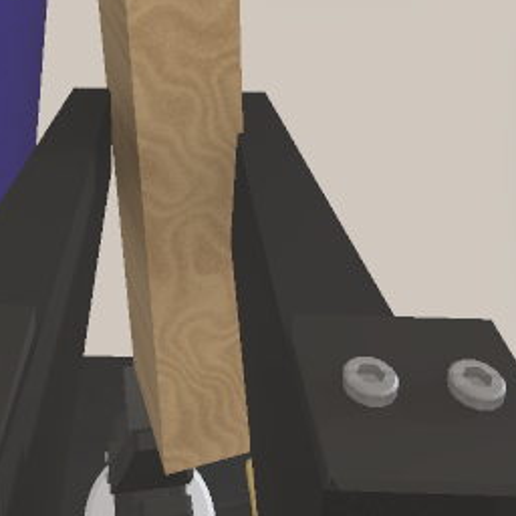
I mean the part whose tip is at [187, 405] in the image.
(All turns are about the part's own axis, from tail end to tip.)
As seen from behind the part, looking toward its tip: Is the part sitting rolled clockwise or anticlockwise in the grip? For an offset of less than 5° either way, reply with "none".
Anticlockwise

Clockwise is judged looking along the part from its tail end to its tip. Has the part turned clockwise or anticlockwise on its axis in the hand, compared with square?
Anticlockwise

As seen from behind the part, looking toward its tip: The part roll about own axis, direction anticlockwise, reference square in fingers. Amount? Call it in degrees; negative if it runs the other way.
15

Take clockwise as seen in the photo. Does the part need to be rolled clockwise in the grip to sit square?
Yes
